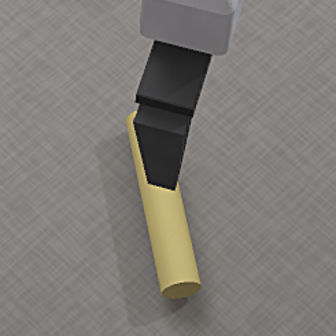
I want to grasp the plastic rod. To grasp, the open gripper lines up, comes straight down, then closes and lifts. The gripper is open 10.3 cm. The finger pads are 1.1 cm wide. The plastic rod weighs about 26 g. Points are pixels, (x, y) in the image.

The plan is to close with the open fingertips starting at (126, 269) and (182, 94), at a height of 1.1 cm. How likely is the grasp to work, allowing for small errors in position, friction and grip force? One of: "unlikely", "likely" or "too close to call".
too close to call
